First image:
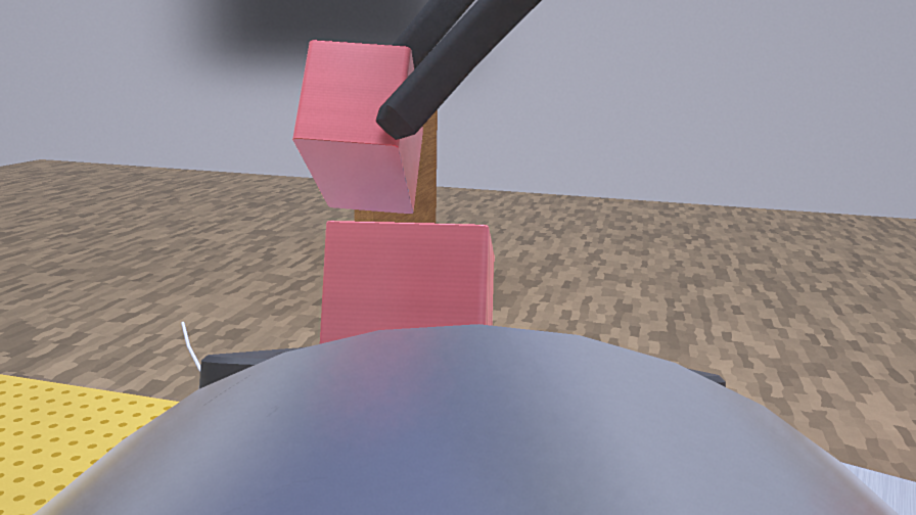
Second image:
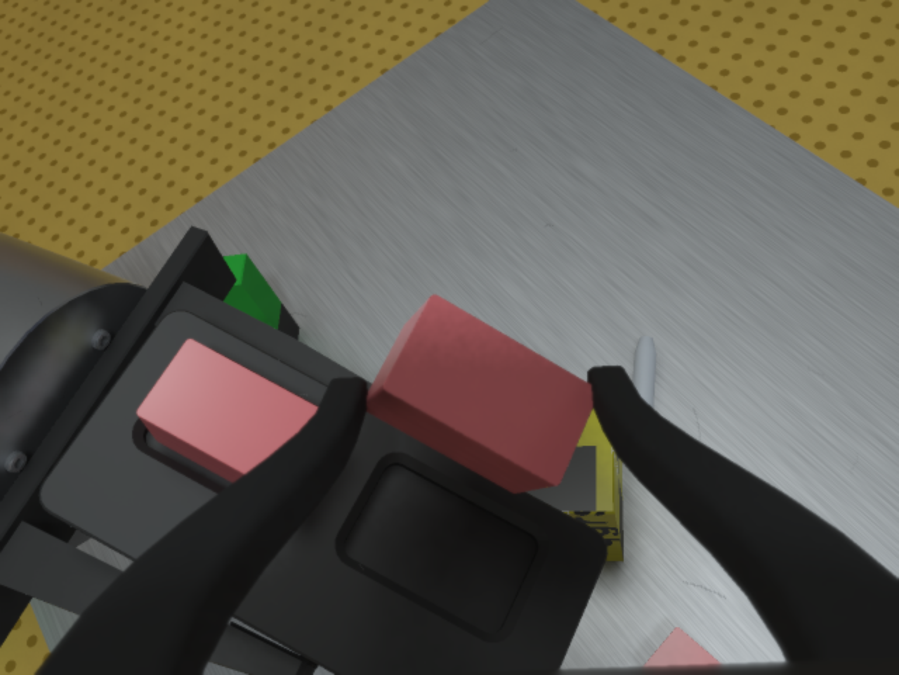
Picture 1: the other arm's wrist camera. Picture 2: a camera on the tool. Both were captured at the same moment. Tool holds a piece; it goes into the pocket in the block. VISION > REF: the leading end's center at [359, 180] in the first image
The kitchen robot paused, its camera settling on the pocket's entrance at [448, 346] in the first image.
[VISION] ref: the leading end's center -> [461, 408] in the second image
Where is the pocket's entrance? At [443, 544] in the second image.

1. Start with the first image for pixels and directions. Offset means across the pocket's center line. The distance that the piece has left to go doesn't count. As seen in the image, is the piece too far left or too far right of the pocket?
Too far left

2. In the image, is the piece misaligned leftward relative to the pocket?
Yes

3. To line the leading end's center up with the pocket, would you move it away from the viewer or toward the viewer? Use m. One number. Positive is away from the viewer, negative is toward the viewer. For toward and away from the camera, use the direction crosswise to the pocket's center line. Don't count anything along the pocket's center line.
+0.0072

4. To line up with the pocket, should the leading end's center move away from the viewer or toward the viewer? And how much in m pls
Away, 0.0072 m

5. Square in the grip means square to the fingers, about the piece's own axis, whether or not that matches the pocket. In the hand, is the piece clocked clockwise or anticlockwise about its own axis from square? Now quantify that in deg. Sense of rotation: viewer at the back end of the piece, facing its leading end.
Clockwise, 29°

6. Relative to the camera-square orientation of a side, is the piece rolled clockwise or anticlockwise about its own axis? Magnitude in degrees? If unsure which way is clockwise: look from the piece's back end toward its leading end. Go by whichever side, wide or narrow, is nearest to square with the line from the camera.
Clockwise, 12°

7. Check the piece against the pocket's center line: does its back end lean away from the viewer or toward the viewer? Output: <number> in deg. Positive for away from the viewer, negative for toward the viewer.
+11

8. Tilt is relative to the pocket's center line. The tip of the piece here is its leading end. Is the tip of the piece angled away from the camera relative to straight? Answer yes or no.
no

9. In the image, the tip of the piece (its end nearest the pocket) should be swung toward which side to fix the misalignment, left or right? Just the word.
right

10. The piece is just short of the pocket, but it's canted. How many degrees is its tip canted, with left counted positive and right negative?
+4°

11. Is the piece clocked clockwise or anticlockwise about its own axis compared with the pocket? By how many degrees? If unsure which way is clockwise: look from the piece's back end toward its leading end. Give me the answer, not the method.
Anticlockwise, 2°

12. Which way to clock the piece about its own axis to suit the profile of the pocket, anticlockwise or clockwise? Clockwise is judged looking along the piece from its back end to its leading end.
Clockwise
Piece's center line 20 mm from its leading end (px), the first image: [372, 91]
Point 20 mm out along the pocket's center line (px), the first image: [452, 250]
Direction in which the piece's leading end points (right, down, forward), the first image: [-0.09, 0.95, -0.29]
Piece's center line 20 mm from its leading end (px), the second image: [495, 389]
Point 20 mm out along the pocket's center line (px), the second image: [455, 529]
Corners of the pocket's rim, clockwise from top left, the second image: [391, 455], [545, 538], [499, 638], [338, 549]
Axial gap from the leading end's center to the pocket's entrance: 0.0323 m
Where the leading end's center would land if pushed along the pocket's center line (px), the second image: [441, 449]
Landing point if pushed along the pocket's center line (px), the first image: [351, 343]
